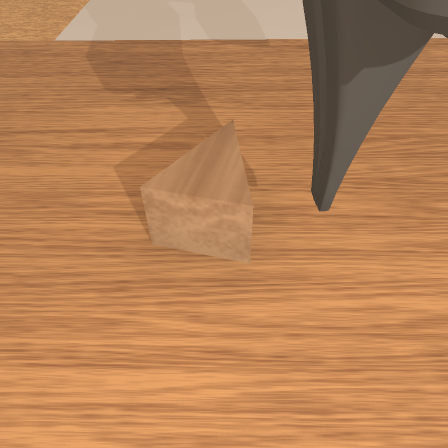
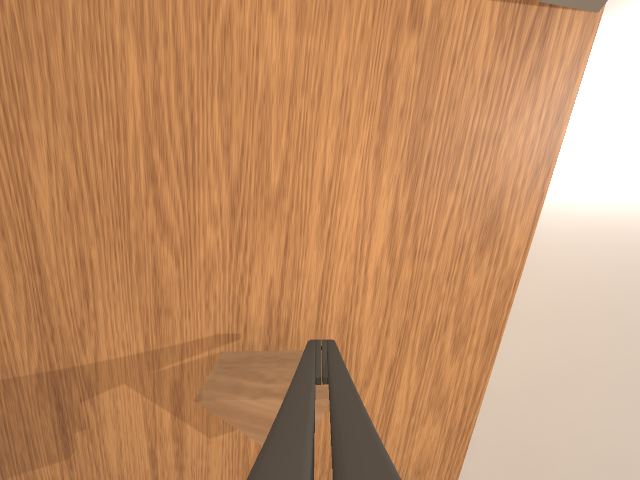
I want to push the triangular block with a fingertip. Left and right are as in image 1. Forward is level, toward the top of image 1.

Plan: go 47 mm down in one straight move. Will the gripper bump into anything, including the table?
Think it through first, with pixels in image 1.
Path of the gripper's tip: (319, 202) to (303, 274)
Height above the table: 31 mm to -17 mm
After 31 mm, a finger hits the table at (304, 251).
Answer: Yes
